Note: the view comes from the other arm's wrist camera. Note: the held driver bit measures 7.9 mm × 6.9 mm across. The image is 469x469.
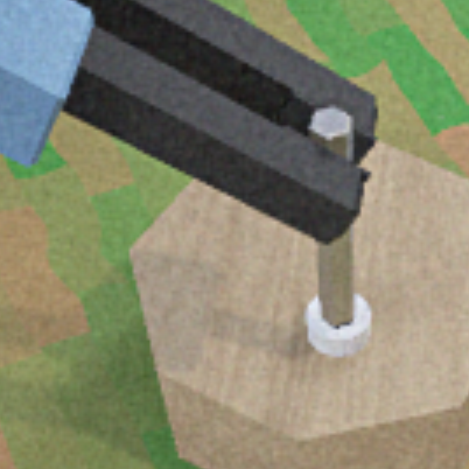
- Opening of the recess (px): (338, 314)
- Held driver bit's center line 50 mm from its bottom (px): (330, 124)
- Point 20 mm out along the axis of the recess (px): (336, 250)
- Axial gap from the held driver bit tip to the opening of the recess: 9.0 mm
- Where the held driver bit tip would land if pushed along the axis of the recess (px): (338, 340)
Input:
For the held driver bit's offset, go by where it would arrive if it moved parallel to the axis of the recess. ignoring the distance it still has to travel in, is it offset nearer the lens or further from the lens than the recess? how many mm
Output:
nearer the lens, 7.2 mm
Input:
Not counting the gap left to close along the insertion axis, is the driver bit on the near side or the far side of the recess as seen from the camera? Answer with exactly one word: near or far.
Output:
near
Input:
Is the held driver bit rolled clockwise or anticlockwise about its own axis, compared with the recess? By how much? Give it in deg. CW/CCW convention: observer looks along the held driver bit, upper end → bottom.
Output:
Unclear from this view: probably between 7.0° clockwise and 22.0° anticlockwise. A closer look or another angle would help.
